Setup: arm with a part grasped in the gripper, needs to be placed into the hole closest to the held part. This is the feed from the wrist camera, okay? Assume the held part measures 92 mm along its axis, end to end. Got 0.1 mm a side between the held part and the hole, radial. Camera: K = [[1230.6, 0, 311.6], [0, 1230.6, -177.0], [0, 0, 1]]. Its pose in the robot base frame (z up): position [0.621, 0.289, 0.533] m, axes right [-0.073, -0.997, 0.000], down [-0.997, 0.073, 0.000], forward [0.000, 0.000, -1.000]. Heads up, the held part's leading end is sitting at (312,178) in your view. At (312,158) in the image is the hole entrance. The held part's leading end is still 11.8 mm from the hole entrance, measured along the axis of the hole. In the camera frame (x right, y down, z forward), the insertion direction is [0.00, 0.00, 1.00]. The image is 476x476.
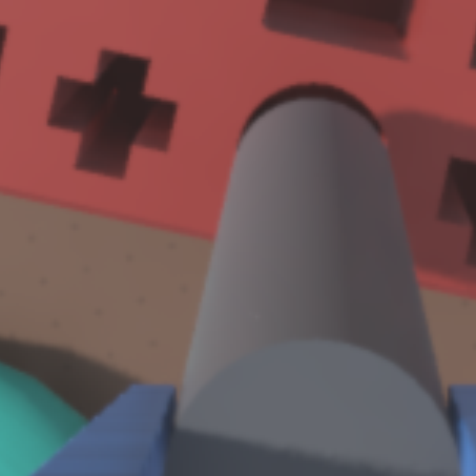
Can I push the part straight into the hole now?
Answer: Yes. It's lined up and straight, so push it straight in.
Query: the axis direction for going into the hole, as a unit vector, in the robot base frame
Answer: [0.00, 0.00, -1.00]
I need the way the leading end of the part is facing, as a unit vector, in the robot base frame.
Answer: [0.00, 0.00, -1.00]
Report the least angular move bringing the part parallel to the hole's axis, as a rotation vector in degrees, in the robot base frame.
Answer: [0, 0, 0]
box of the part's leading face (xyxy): [232, 99, 391, 258]
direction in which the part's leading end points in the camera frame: [0.00, 0.00, 1.00]
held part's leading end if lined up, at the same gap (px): (312,178)
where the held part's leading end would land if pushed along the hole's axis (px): (312,158)
